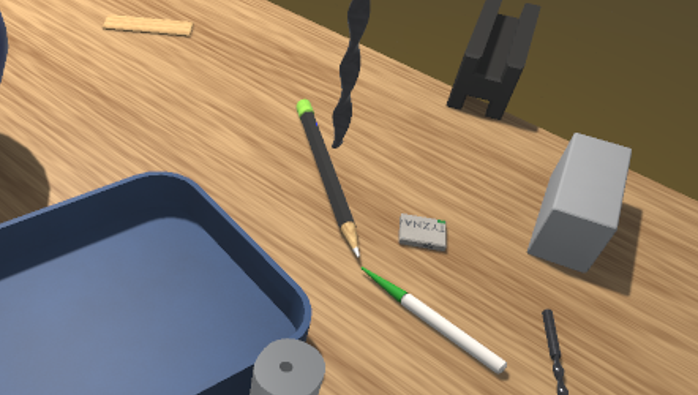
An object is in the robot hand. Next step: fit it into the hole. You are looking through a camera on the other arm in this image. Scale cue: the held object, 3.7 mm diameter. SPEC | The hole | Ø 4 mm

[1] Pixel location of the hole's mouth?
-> [286, 366]
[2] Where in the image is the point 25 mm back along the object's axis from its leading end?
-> [358, 11]
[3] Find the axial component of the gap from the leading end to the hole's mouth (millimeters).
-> 75.2 mm
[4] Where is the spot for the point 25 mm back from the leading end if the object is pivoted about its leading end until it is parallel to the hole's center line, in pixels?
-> [366, 12]
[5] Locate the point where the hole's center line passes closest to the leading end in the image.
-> [334, 142]
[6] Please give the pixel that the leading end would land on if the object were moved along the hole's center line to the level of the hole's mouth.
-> [287, 368]
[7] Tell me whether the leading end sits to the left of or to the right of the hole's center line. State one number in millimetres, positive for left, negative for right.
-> -0.6
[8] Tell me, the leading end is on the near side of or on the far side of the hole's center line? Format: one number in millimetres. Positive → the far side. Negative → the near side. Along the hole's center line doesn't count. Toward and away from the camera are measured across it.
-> -0.3
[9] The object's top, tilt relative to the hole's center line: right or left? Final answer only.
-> Left
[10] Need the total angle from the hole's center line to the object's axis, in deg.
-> 3°
